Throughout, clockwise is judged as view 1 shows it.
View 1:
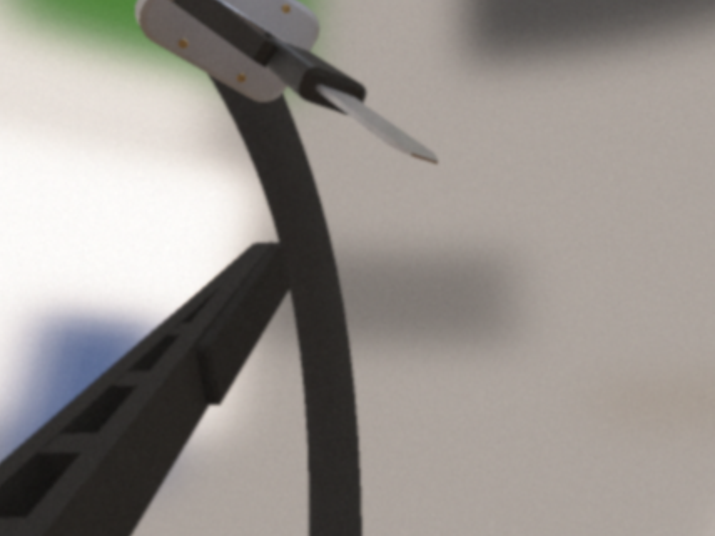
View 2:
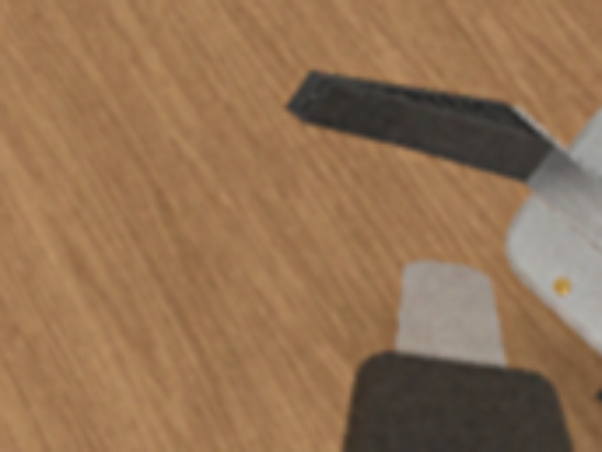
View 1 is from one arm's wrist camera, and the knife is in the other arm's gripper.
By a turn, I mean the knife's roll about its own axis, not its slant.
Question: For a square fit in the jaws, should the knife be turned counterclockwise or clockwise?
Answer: clockwise
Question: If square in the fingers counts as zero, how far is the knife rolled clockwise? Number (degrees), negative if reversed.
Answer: -12
